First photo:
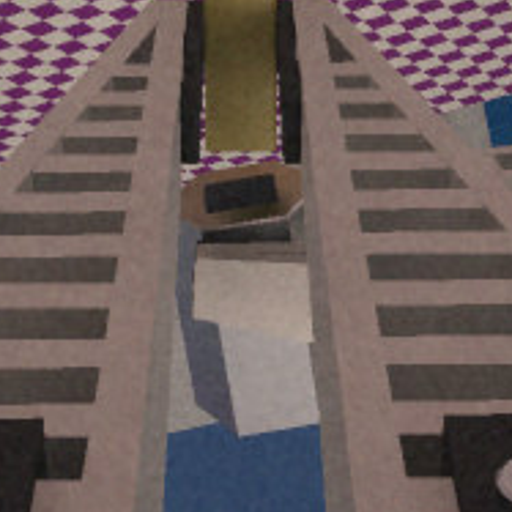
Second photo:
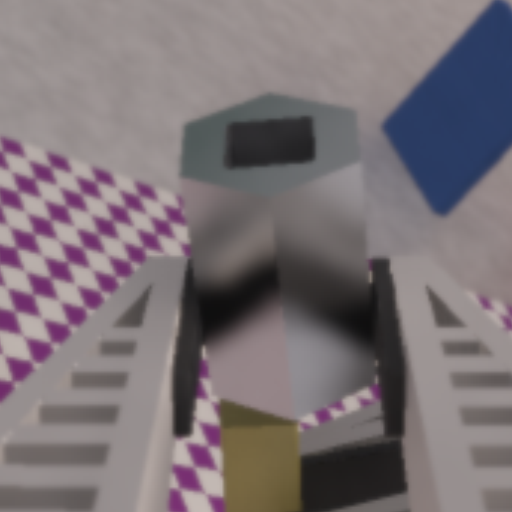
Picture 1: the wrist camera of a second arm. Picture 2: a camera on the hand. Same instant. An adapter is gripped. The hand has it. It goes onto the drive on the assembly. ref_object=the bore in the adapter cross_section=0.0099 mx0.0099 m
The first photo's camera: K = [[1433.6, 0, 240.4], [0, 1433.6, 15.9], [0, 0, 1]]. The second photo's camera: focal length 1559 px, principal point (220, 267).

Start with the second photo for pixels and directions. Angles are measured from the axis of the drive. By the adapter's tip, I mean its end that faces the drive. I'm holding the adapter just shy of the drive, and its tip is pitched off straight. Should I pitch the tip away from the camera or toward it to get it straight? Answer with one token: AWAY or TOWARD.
TOWARD

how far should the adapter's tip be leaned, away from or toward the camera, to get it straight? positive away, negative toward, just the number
-9°

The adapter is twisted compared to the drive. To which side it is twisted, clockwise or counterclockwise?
Clockwise

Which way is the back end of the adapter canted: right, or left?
It's canted left.

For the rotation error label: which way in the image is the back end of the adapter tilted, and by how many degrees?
Left, 4°

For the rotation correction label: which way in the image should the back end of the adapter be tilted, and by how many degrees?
Right, 4°

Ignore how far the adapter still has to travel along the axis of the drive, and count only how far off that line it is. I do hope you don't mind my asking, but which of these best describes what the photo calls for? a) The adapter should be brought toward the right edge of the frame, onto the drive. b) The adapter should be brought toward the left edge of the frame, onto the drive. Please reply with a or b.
b

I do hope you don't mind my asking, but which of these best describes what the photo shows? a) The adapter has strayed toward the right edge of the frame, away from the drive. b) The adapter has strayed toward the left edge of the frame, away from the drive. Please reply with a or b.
a
